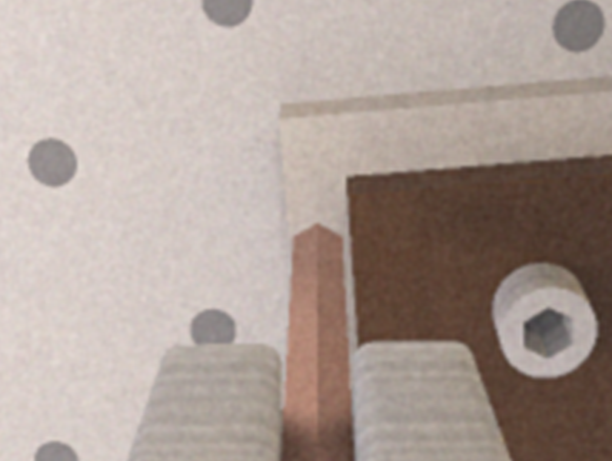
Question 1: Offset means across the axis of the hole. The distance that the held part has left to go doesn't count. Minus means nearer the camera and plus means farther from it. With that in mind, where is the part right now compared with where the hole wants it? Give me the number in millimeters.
-15.8 mm

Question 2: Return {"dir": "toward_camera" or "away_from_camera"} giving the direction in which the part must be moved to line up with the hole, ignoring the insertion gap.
{"dir": "away_from_camera"}

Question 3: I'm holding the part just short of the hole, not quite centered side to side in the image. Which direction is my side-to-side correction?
Rightward.

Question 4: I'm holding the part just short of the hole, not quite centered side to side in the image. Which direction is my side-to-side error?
Leftward.

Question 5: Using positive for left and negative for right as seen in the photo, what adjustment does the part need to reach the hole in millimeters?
-18.8 mm

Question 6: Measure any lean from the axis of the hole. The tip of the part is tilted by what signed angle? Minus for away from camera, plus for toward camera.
-2°

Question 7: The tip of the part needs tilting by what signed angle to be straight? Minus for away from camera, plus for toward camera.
+2°

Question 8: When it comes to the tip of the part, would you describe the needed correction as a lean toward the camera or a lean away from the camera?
Toward
